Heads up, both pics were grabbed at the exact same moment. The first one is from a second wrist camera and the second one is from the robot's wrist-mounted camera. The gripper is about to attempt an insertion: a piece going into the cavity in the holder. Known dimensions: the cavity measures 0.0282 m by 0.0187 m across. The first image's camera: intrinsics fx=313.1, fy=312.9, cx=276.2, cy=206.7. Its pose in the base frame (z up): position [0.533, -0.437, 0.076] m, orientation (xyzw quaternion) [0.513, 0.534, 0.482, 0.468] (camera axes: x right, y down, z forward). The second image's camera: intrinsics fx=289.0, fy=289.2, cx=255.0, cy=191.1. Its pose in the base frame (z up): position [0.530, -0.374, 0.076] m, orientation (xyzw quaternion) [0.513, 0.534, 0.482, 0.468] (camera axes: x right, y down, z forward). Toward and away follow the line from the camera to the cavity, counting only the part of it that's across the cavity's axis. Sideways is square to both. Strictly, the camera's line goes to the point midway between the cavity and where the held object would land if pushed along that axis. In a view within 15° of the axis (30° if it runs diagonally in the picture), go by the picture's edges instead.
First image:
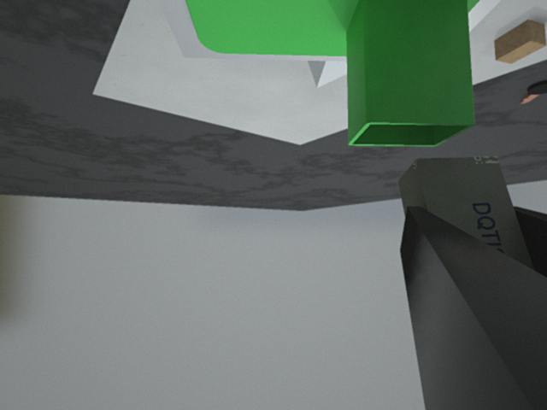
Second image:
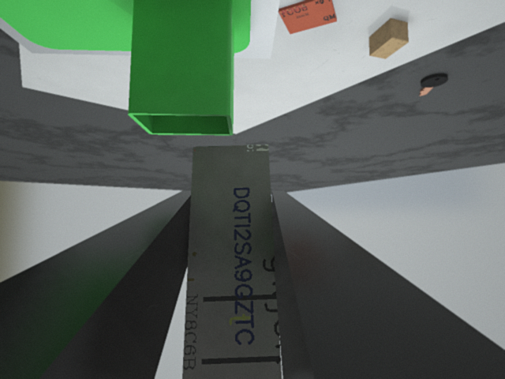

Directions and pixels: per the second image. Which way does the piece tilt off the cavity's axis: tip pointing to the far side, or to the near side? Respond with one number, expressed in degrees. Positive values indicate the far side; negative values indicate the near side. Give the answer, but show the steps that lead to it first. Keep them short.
If it were straight, the piece would be seen about 77° from end-on
It's seen about 62° from end-on
Its rear end leans 77 - 62 = 15° to the near side, so its tip points to the far side
=> 15

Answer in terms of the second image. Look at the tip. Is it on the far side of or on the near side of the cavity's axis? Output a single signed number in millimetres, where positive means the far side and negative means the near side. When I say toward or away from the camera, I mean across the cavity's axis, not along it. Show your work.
The second image: tip at (232, 155), cavity at (186, 125)
The first image: tip at (443, 168), cavity at (405, 135)
Let g be the gap along the axis, d the offset away from the second image's camera, and s the offset to the right in the second image
s ≈ 16.0 mm
In the second image it looks 9.2 mm out along the axis: 0.95 g + 0.31 d - 0.03 s = 9.2
In the first image it looks 11.2 mm across the axis (right is positive): -0.53 d + 0.85 s = 11.2
Solving: g = 8.7 mm, d = 4.5 mm
=> 4.5

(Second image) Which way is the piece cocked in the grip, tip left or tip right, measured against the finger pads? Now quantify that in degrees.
left, 2°

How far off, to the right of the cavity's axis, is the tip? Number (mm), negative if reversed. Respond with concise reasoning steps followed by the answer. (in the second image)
Tip at (232, 155), cavity at (186, 125)
Gap along the axis ≈ 8.7 mm
Pushed straight in, it lands at (232, 132)
Its miss has a component of 46.9 px right
Scale that way ≈ 2.93 px/mm
Offset = 46.9 / 2.93 = 16.0 mm
=> 16.0

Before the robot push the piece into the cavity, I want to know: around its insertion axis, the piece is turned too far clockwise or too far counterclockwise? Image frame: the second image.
Too far counterclockwise

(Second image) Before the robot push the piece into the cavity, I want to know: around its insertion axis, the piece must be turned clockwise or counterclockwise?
Clockwise
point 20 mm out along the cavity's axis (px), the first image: (407, 200)
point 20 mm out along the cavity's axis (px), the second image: (184, 185)
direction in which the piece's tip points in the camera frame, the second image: [-0.04, -0.93, 0.36]
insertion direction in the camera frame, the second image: [0.00, -1.00, 0.10]
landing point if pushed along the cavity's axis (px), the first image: (442, 142)
